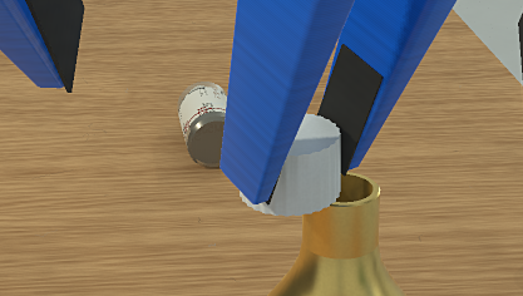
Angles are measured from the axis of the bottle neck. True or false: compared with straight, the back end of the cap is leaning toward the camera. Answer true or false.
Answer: true
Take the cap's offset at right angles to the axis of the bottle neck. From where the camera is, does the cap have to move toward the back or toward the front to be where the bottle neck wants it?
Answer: back
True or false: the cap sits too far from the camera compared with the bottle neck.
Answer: False
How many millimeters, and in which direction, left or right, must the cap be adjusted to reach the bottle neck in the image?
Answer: 12.3 mm, right
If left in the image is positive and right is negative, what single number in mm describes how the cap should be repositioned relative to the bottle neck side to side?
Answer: -12.3 mm
